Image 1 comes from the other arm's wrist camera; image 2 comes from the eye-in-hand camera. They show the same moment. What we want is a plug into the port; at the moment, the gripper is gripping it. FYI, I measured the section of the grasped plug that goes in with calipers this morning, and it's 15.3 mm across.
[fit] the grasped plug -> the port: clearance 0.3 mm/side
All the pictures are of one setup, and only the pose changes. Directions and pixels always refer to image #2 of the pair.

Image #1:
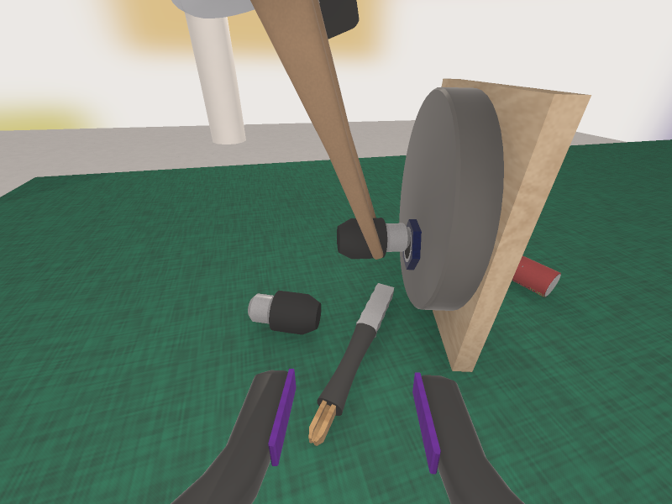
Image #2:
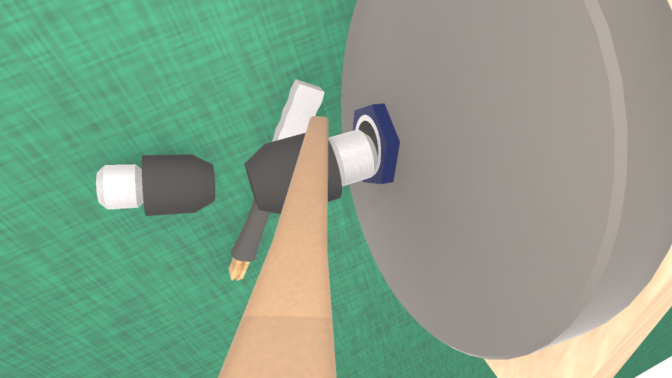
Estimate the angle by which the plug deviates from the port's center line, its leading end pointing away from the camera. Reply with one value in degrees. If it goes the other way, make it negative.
-4

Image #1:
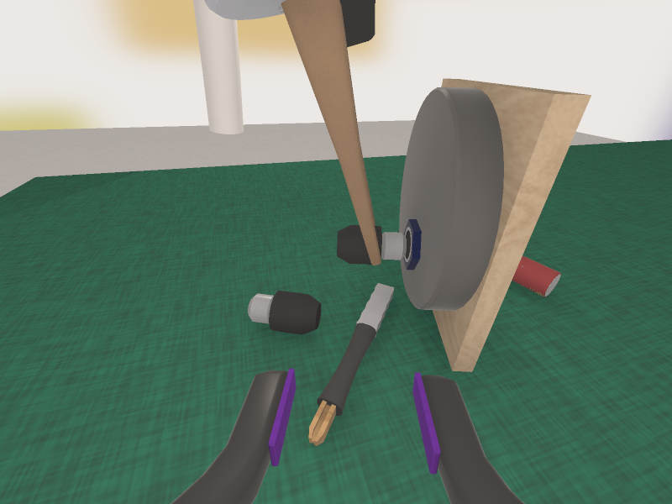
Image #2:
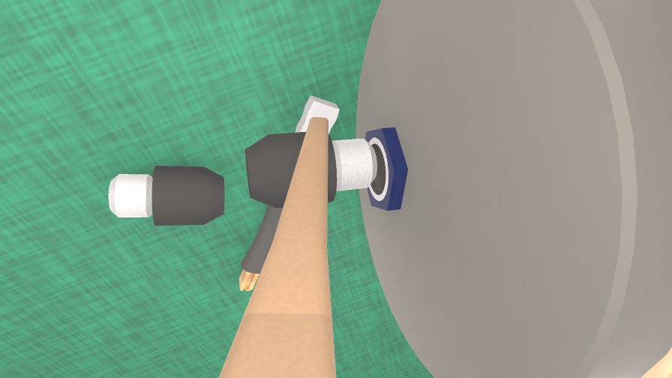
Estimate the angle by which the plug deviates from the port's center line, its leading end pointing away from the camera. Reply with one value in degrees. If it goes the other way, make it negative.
0
